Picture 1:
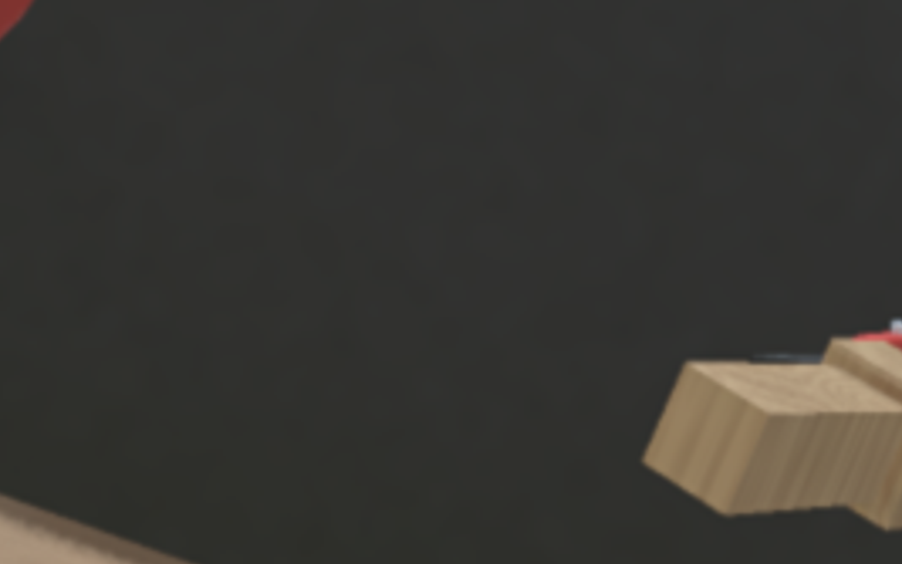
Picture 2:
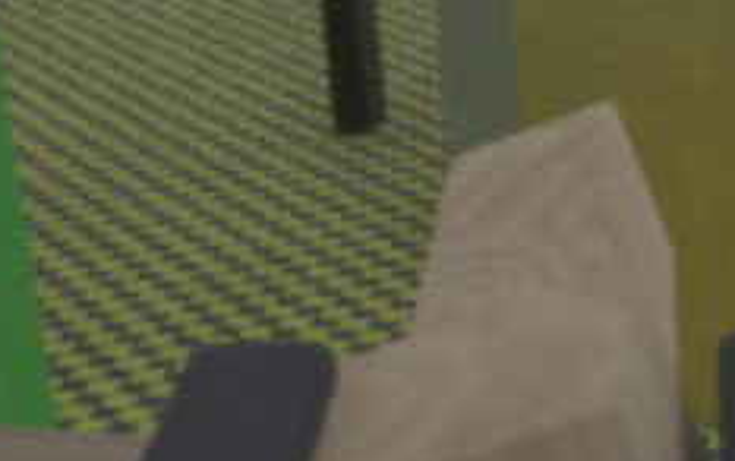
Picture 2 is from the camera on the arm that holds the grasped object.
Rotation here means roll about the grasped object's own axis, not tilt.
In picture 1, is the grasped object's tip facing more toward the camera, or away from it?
toward
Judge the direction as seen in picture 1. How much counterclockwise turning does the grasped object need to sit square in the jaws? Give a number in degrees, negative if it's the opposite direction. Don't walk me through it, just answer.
19.6
